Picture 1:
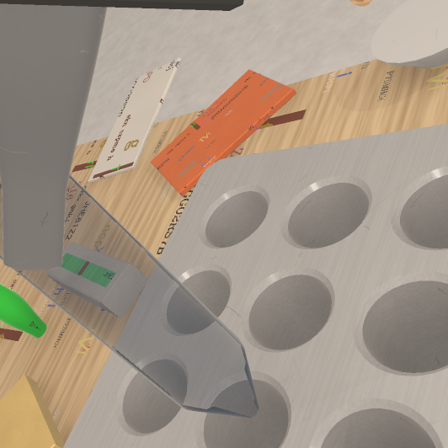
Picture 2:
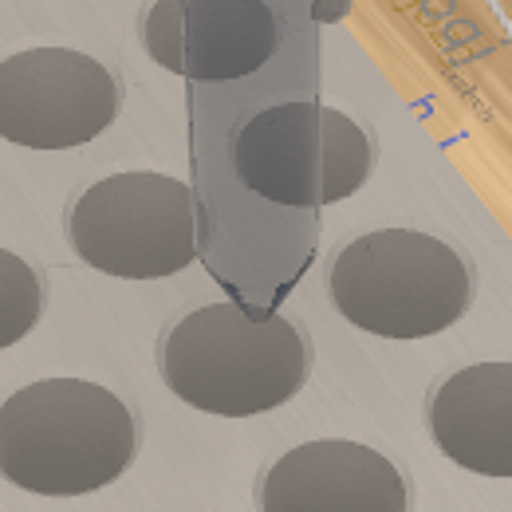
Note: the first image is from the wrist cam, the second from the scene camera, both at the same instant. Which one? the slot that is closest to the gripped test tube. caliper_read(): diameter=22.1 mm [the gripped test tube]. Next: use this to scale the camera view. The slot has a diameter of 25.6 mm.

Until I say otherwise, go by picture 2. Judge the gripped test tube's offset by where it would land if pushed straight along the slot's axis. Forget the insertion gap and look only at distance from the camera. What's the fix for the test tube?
Move it toward the camera.
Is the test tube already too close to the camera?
No
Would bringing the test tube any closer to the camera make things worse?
No
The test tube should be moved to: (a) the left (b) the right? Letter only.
a
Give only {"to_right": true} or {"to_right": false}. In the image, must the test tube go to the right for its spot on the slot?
{"to_right": false}
